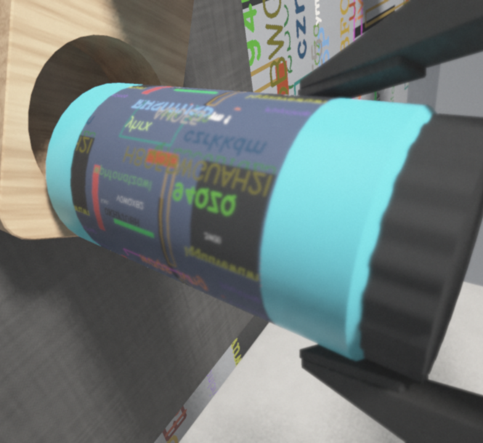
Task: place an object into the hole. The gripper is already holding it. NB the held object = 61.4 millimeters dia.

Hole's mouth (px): (110, 127)
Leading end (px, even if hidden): (116, 166)
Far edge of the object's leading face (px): (167, 171)
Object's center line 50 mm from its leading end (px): (218, 191)
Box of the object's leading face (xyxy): [48, 89, 168, 236]
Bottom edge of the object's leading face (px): (106, 236)
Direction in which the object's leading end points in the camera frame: [-0.78, -0.24, 0.58]
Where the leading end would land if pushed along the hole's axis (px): (112, 165)
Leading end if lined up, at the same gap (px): (114, 128)
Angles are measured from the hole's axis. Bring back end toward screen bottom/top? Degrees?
Toward screen top, 2°
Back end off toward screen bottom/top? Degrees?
Toward screen bottom, 2°
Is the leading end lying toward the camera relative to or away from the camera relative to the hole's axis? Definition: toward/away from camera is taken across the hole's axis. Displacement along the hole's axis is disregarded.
Away
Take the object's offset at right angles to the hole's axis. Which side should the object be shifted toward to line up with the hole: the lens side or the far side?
the lens side
